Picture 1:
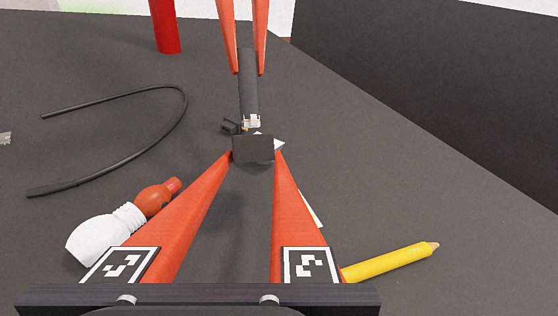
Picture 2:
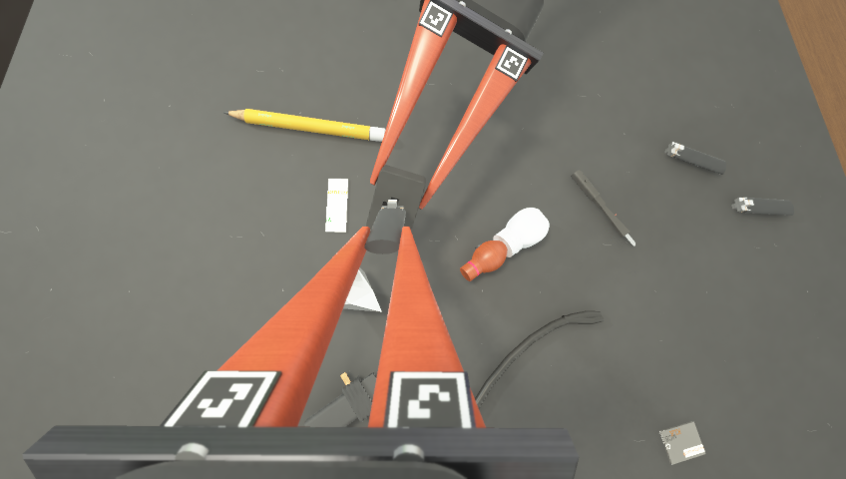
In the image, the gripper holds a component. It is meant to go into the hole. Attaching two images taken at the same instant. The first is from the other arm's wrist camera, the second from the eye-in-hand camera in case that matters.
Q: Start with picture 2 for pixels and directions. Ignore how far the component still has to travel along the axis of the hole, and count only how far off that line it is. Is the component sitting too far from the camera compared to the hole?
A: No
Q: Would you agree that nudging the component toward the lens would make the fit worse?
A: Yes
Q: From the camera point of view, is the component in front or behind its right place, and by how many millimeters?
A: In front, 1.5 mm
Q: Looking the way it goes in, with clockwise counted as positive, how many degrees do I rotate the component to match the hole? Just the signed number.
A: +17
